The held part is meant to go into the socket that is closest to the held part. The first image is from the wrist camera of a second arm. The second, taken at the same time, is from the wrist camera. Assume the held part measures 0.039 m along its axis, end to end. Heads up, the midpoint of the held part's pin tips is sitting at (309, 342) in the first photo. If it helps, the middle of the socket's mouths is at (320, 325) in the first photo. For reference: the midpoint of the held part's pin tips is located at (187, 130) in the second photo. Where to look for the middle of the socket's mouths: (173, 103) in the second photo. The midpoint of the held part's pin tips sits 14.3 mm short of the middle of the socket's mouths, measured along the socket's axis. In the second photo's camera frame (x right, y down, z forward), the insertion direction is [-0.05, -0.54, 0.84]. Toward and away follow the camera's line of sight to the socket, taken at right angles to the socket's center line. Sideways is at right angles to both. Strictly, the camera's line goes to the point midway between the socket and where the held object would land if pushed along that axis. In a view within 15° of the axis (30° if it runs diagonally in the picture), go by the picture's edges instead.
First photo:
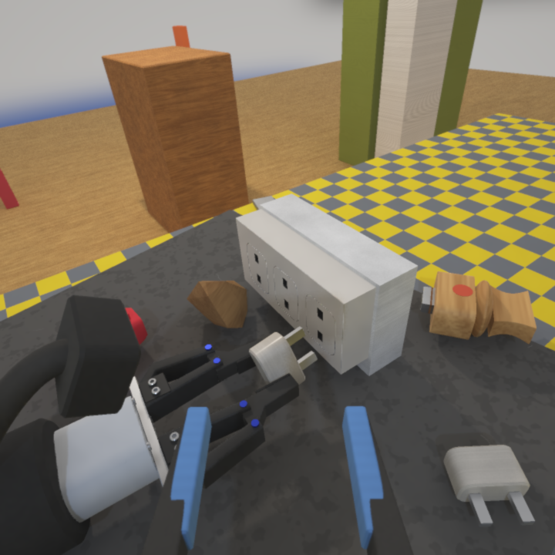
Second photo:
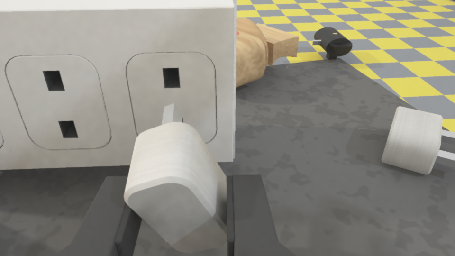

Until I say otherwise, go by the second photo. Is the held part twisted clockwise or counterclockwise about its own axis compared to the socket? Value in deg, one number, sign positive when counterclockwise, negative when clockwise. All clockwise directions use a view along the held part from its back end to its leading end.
22
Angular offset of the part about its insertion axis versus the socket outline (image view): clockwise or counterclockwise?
counterclockwise
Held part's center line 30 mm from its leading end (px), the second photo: (183, 196)
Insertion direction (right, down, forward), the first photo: [0.84, -0.37, 0.40]
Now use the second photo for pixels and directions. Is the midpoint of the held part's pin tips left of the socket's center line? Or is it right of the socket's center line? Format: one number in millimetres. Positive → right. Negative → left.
6
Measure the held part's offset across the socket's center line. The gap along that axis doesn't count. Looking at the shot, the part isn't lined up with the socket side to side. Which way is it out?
Right
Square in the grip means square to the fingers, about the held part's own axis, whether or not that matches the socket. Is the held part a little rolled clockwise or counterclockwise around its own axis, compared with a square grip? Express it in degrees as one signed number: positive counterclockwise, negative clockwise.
22
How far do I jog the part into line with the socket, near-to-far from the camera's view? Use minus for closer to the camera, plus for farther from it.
-3 mm
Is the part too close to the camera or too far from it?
Too far
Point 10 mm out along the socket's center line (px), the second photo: (171, 115)
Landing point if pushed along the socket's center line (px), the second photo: (188, 111)
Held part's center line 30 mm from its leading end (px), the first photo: (274, 367)
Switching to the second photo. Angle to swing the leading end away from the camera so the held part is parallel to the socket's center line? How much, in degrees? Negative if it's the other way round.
10
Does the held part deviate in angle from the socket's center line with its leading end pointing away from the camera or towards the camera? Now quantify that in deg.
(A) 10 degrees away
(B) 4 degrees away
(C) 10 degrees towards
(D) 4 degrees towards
C
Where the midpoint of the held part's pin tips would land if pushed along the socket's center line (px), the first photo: (325, 334)
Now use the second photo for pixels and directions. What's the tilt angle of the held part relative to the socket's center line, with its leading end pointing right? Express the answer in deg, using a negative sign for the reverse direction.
-1
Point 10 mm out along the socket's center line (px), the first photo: (308, 331)
